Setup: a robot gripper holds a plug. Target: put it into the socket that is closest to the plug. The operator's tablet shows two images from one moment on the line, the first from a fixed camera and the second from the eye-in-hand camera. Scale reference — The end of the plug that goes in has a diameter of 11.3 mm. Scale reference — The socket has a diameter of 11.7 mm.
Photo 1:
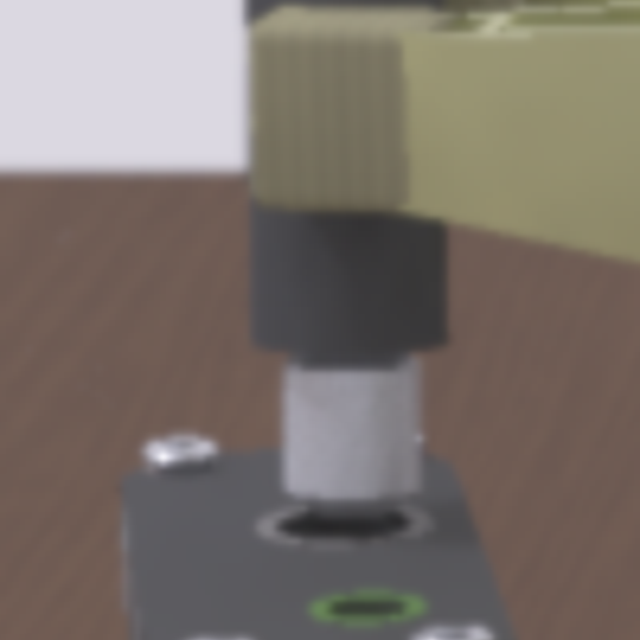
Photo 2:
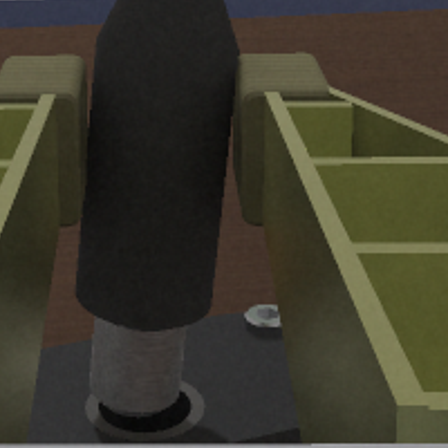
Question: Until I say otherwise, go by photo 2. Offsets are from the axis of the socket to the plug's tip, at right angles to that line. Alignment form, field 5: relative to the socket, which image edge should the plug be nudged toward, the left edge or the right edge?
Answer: Right edge

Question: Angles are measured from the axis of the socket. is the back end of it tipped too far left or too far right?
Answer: right

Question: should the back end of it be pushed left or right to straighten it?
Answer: left

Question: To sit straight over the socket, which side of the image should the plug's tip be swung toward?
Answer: Right

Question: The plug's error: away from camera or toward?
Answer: Toward the camera.

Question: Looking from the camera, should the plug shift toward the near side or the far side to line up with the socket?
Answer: Far side

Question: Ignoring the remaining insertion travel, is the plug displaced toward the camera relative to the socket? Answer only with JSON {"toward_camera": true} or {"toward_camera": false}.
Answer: {"toward_camera": true}
